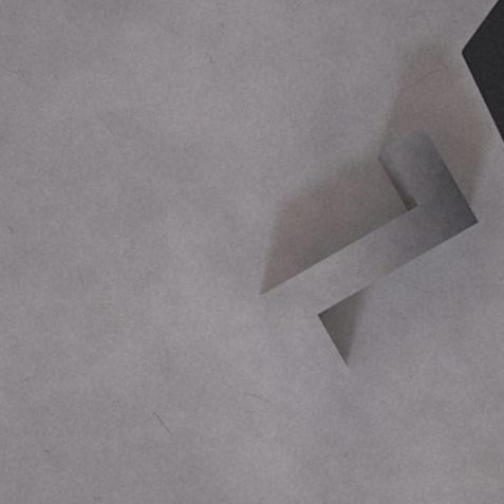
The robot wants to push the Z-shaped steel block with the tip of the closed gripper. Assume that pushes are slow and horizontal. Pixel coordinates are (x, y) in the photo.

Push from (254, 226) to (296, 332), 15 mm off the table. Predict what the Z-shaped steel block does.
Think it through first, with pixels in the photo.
In the photo, it goes mostly down.
The center of mass is at (364, 260).
The push's line passes left of the center of mass.
Pushing down, left of the center of mass, turns it counterclockwise.
Answer: It slides, and turns counterclockwise by about 25° (seen from above).
